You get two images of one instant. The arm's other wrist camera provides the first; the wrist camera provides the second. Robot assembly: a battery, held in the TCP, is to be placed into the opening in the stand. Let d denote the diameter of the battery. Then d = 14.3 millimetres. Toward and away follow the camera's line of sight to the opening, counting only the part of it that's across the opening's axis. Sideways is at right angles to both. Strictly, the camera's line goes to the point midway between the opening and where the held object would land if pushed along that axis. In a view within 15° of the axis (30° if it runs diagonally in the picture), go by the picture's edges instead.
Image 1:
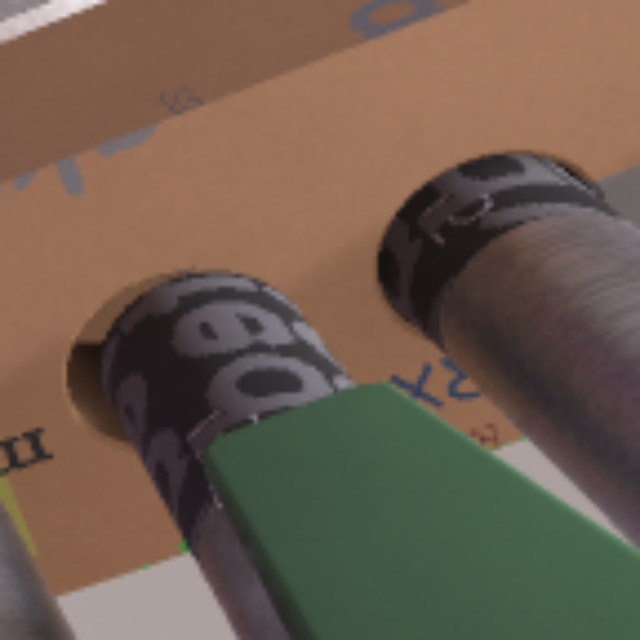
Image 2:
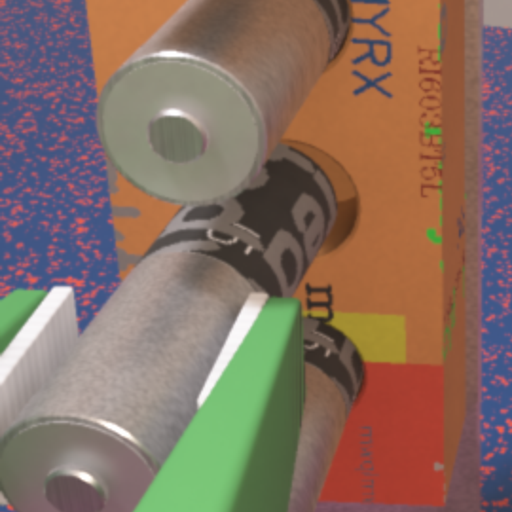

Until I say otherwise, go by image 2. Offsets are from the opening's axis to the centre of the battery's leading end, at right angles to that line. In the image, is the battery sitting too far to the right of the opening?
No
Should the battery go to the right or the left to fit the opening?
It should go to the right.
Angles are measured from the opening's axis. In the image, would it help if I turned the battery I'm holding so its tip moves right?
No
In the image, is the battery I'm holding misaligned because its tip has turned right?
Yes
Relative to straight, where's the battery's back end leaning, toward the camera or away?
It's leaning away from the camera.
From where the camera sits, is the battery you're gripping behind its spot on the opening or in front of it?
In front
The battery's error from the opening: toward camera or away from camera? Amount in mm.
Toward camera, 0.9 mm.
